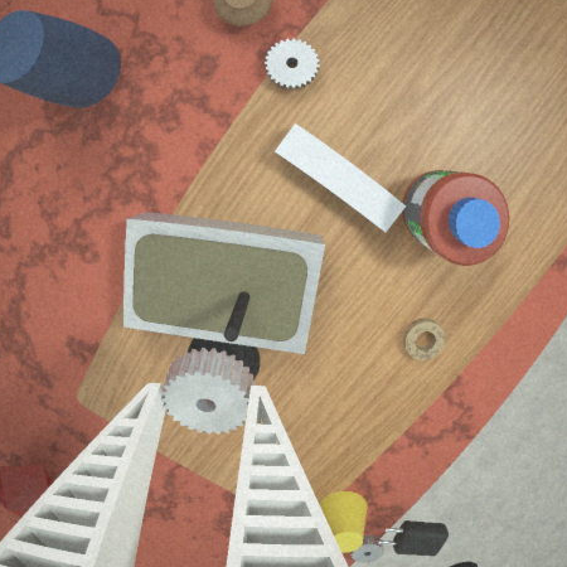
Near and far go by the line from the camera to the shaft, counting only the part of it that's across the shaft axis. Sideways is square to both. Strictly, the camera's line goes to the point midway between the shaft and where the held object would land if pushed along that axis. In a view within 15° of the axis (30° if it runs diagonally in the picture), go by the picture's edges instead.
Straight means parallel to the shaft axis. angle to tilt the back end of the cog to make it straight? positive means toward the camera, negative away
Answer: +15°
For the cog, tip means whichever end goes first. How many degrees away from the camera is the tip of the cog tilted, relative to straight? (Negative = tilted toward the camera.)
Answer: -15°
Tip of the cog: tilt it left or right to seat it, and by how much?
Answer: Right by 5°
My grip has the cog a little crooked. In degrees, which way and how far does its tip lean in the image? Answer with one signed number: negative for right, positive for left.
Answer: 5°
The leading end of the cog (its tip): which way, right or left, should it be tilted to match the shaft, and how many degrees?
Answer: Right, 5°
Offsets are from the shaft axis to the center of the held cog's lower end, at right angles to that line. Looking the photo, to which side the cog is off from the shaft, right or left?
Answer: Left
